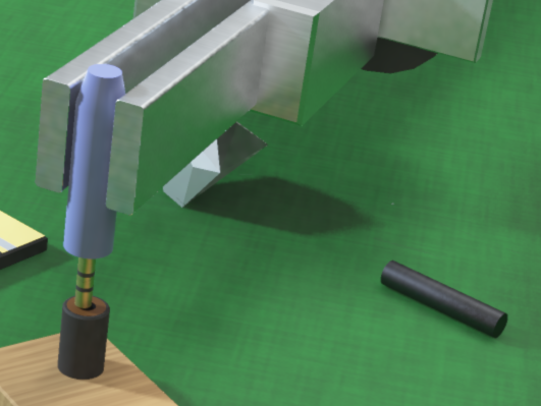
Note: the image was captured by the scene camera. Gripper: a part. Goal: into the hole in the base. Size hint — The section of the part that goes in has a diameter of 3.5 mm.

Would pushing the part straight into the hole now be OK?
No. Shift the part 1 mm right. Then guide it straight in.
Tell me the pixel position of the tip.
(82, 305)
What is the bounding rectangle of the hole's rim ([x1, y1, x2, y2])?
[77, 301, 95, 310]
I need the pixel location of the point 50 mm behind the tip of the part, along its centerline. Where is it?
(103, 82)
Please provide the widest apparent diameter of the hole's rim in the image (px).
19 px
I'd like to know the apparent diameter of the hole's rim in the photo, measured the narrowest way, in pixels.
10 px
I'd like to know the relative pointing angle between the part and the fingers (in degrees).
90 deg
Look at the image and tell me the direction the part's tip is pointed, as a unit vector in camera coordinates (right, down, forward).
[-0.12, 0.86, 0.50]
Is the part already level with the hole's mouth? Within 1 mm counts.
yes
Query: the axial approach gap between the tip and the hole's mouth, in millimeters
0 mm
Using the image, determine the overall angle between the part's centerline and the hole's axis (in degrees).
0 deg
